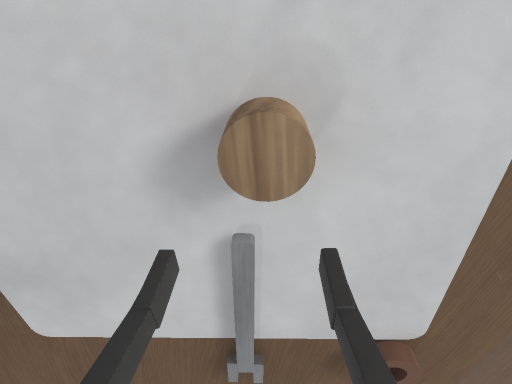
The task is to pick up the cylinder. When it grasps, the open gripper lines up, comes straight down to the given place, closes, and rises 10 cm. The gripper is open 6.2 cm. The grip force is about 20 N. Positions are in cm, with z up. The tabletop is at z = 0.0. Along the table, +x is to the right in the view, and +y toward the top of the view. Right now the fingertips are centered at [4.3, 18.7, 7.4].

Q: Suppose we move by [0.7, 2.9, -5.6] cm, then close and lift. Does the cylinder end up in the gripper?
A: Yes.
